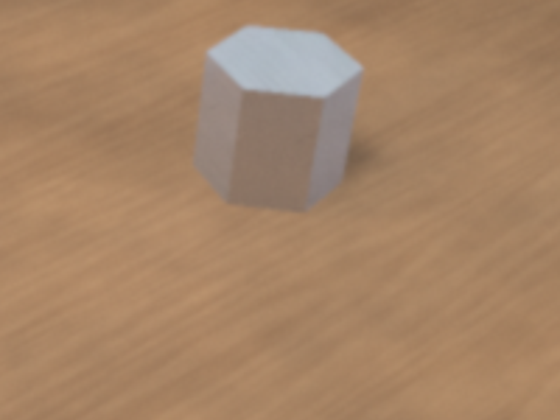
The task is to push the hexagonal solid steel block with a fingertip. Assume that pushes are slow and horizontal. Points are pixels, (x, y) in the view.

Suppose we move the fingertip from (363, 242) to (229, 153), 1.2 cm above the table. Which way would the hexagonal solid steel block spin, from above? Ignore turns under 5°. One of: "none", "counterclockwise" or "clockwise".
clockwise
